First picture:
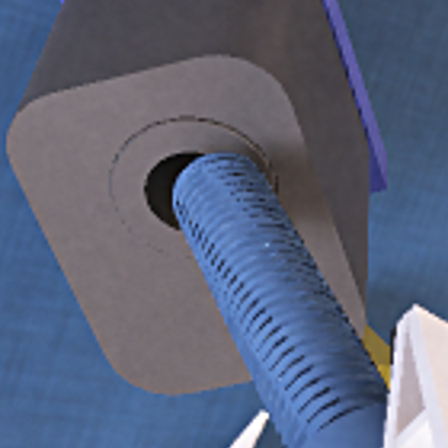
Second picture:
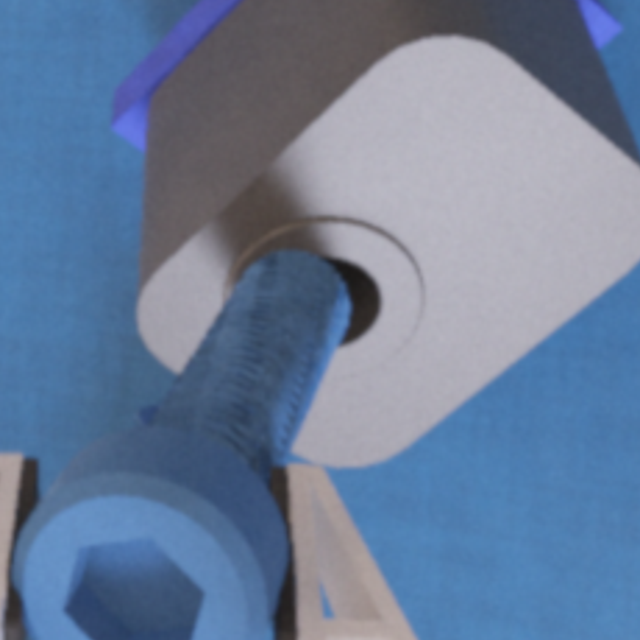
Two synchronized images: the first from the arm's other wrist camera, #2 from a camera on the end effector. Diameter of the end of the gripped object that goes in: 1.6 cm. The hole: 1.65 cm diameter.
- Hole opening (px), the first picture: (193, 193)
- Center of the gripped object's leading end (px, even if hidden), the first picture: (217, 191)
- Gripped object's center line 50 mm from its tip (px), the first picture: (314, 374)
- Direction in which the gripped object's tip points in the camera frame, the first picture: [-0.32, -0.50, 0.81]
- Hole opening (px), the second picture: (323, 304)
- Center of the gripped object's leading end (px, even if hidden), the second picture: (293, 302)
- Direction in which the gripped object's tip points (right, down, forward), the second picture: [0.28, -0.29, 0.92]
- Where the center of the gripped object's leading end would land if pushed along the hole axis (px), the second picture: (292, 290)
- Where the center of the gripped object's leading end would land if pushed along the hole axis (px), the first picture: (219, 182)

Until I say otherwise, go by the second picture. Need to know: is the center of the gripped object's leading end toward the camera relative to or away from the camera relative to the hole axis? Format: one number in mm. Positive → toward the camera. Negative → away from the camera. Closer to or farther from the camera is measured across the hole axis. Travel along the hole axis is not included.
+2.9

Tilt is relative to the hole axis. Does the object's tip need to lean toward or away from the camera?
It needs to lean toward the camera.

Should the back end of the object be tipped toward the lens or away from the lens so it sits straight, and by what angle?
Away from the lens, 18°

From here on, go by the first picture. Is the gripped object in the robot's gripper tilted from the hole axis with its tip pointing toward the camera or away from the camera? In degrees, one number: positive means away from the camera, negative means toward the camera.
+7
